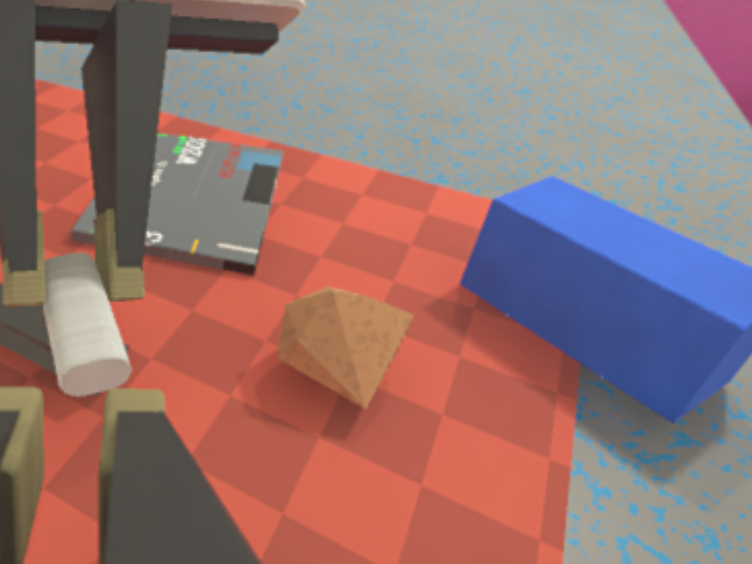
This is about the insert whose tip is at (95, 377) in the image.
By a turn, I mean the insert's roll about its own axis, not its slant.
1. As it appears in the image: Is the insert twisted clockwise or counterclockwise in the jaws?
Counterclockwise
